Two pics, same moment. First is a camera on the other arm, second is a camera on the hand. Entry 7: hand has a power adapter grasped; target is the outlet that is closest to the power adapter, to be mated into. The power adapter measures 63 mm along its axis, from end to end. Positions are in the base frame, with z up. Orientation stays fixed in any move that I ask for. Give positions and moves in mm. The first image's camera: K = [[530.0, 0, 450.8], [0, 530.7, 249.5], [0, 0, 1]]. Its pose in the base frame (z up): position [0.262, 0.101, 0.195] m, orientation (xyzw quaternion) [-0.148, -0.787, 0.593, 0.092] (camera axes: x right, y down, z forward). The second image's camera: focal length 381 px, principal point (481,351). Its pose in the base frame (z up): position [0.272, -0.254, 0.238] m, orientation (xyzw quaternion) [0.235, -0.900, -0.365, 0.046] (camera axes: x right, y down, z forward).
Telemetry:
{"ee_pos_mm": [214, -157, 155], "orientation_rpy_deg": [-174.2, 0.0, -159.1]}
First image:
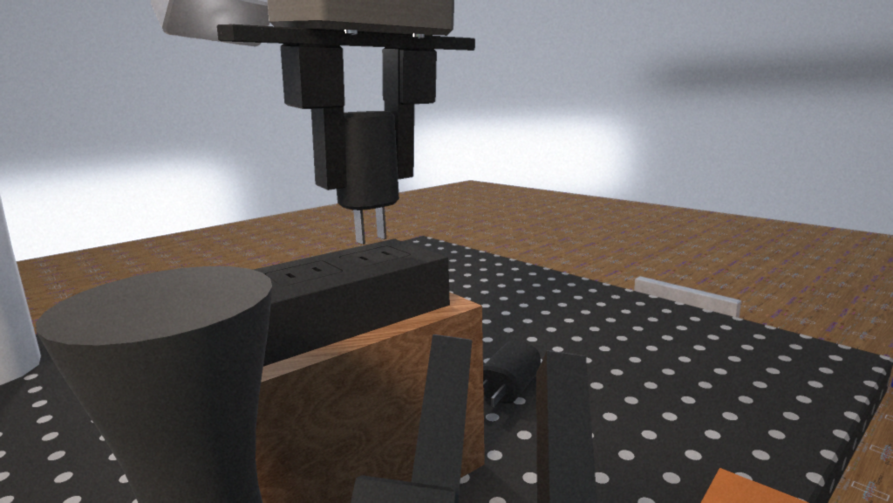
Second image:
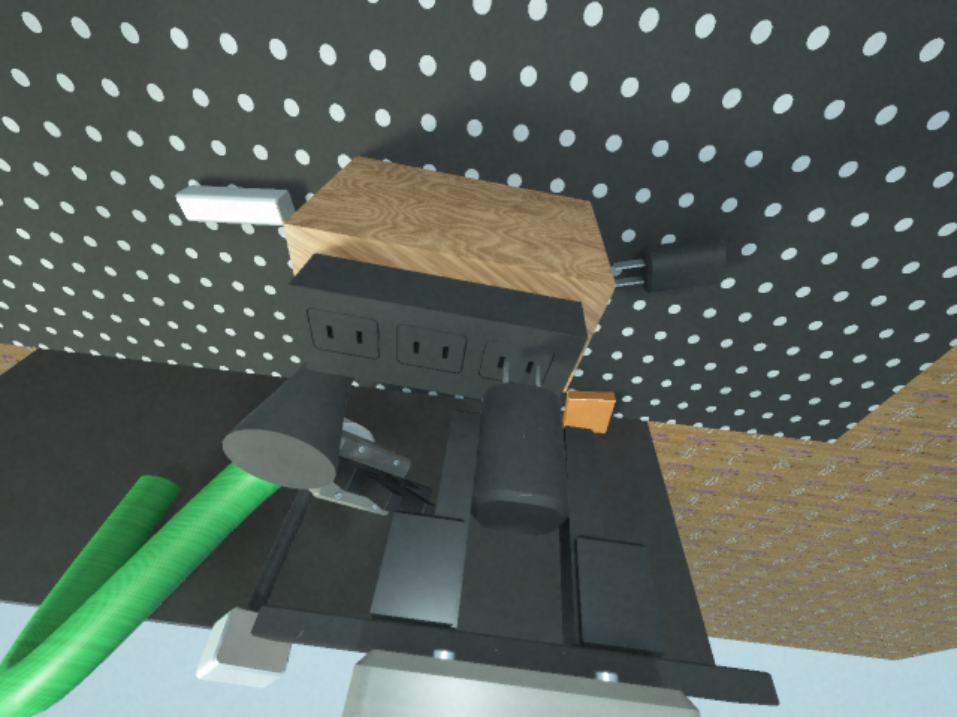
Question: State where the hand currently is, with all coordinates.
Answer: [214, -157, 155]
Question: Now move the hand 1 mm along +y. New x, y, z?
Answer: [214, -156, 155]
